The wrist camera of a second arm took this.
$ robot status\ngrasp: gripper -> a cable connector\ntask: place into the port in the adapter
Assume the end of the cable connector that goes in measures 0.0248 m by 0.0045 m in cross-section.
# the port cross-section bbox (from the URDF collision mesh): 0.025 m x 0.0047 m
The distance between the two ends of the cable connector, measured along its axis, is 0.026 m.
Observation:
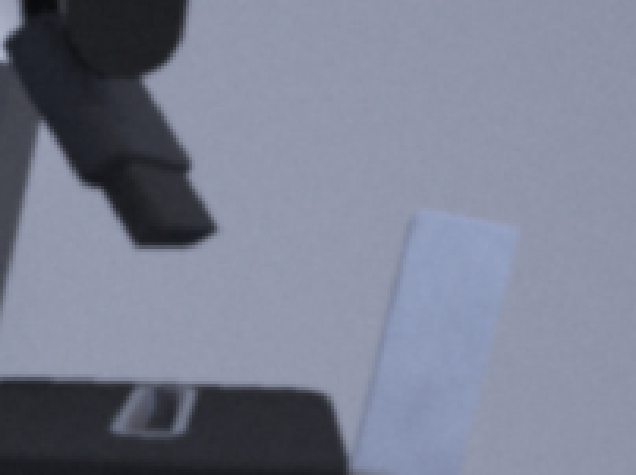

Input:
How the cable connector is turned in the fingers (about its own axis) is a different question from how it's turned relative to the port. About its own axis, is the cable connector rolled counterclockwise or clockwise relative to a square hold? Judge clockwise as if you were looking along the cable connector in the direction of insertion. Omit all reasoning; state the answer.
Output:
clockwise
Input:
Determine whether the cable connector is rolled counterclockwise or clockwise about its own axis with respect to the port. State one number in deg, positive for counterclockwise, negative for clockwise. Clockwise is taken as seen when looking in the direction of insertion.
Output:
-11
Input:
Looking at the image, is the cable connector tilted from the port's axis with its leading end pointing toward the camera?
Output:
yes
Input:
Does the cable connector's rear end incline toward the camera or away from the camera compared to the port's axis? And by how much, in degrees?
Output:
13° away
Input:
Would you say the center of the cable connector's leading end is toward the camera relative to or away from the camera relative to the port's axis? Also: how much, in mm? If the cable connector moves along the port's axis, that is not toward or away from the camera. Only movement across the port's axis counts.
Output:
18 mm away
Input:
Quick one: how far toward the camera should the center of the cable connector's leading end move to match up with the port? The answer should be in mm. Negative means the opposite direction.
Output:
18
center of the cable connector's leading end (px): (180, 238)
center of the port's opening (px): (157, 408)
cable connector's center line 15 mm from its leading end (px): (114, 129)
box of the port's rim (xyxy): [122, 388, 187, 433]
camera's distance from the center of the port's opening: 12.6 cm
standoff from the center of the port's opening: 17 mm
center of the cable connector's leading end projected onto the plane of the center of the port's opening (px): (177, 381)
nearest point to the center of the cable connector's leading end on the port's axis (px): (161, 246)
